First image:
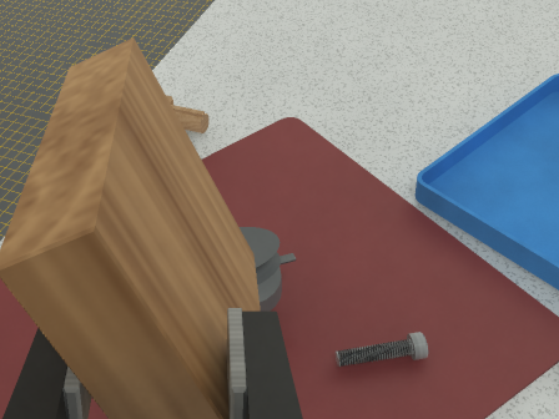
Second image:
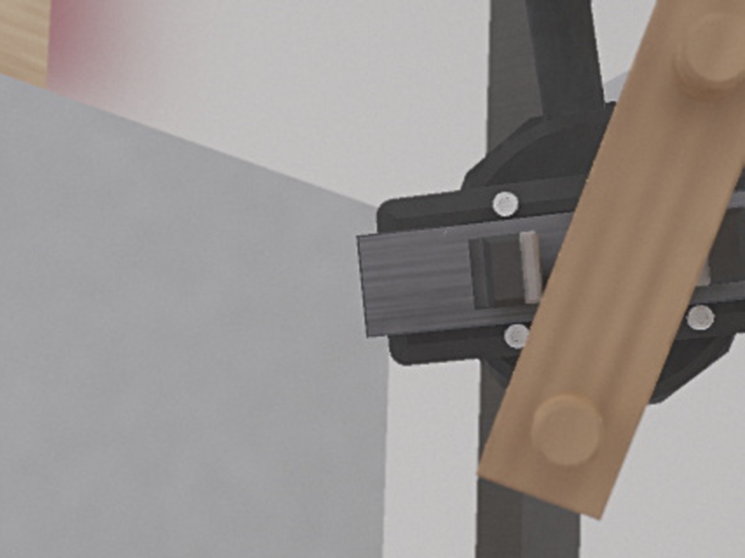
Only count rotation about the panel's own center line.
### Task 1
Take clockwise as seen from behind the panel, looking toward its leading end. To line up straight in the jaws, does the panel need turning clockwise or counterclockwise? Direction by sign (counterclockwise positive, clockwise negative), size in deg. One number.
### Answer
-26
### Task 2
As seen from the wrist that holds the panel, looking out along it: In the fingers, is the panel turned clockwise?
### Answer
No
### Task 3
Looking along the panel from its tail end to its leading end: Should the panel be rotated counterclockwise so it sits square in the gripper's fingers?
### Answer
No
